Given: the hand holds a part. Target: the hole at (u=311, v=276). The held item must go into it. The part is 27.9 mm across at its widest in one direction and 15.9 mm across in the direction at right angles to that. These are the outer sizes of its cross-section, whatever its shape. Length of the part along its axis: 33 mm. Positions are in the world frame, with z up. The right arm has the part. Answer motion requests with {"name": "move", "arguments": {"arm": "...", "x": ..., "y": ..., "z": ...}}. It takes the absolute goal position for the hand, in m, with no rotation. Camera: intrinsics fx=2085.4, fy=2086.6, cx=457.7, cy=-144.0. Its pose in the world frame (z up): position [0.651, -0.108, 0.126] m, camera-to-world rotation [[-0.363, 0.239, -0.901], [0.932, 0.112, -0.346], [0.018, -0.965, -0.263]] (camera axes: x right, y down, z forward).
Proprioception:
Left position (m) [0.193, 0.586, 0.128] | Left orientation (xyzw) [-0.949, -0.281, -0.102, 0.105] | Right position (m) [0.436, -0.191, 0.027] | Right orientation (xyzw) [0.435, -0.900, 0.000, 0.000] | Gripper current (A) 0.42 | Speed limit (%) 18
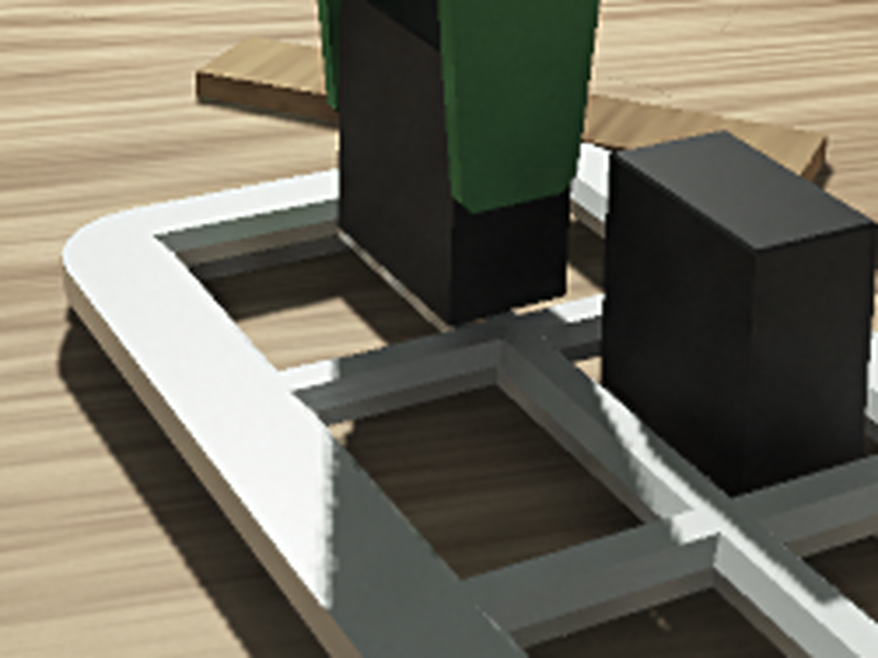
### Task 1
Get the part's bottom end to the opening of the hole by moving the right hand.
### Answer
{"name": "move", "arguments": {"arm": "right", "x": 0.442, "y": -0.206, "z": 0.025}}
